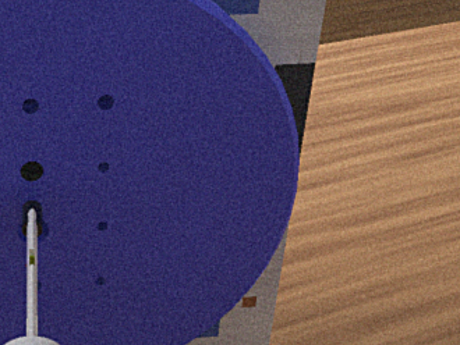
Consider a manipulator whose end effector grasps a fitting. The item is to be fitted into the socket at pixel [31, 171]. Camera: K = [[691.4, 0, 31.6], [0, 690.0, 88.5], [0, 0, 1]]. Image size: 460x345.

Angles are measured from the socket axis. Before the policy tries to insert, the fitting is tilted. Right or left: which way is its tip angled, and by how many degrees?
Right, 5 degrees
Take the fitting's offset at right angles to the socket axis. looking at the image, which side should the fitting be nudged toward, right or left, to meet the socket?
right
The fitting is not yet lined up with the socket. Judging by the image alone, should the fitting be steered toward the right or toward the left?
Toward the right
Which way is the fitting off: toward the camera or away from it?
Away from the camera, 9 mm.
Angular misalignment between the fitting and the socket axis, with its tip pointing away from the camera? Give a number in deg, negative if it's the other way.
-1
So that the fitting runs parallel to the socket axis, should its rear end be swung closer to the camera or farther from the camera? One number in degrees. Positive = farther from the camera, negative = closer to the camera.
-1
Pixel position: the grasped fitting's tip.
(32,207)
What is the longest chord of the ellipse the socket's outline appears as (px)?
23 px
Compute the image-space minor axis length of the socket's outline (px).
20 px
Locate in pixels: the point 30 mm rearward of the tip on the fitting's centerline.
(32,300)
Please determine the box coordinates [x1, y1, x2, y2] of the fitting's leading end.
[22, 199, 42, 216]
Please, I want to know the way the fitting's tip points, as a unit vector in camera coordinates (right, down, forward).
[0.00, -0.44, 0.90]
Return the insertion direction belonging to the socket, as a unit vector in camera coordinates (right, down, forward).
[-0.08, -0.41, 0.91]
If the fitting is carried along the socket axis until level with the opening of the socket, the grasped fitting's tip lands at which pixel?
(31,204)
